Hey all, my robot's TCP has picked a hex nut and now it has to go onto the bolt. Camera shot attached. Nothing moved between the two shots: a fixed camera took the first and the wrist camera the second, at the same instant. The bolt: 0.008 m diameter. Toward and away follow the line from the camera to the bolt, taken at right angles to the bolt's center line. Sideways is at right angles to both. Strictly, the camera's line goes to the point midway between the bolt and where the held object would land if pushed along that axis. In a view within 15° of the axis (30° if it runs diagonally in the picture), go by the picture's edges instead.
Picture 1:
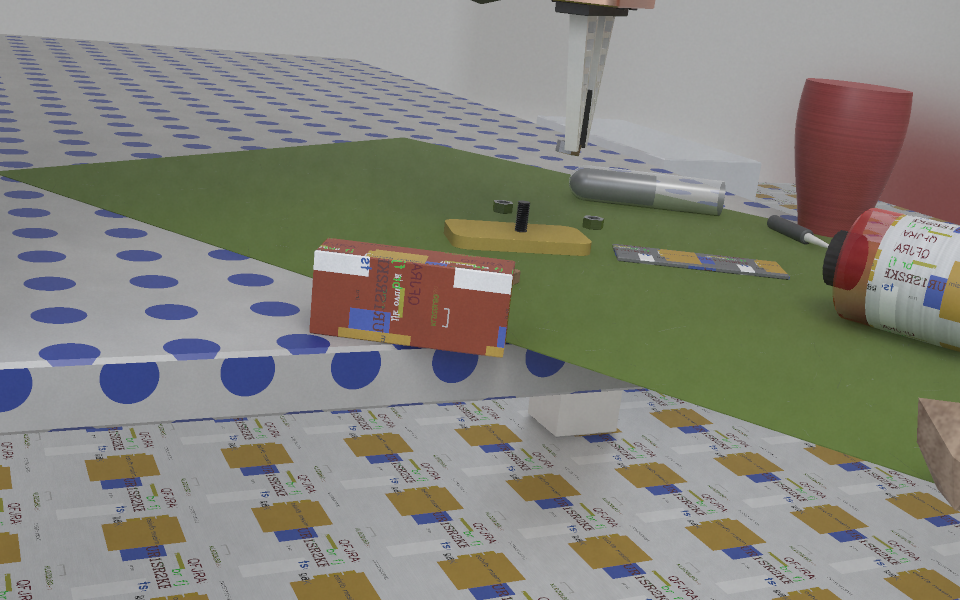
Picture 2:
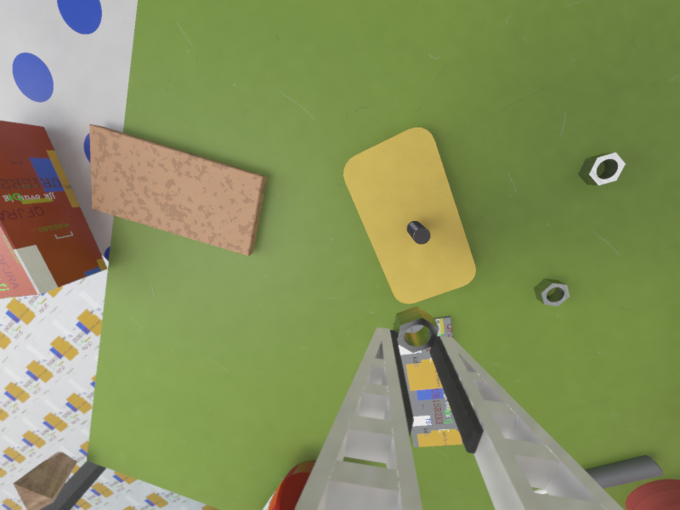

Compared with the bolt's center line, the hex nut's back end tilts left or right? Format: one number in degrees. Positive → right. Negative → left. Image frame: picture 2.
+2
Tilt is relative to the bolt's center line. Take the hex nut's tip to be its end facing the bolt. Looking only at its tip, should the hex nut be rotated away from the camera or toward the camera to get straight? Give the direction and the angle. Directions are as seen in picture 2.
Away from the camera, 7°
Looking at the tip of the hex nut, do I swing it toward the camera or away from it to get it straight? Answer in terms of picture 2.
Away
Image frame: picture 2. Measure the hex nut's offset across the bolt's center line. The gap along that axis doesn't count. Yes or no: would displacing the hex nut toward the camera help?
Yes
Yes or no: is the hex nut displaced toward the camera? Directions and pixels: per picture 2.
No
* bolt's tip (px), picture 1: (524, 201)
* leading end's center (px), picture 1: (566, 153)
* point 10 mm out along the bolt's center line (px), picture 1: (526, 185)
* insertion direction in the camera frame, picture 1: [-0.11, 0.95, 0.29]
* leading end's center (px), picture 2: (412, 322)
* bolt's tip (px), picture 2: (422, 236)
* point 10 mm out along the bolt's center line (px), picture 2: (427, 242)
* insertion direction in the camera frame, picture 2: [0.09, -0.31, 0.95]
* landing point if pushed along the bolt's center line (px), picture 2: (399, 283)
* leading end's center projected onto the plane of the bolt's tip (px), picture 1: (559, 210)
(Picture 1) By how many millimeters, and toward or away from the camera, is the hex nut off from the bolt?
12.0 mm toward the camera.
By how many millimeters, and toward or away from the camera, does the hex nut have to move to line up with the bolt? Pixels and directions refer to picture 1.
12.0 mm away from the camera.
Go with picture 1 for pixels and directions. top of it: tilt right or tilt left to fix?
left
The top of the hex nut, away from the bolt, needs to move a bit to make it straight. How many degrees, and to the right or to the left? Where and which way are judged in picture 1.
6° to the left
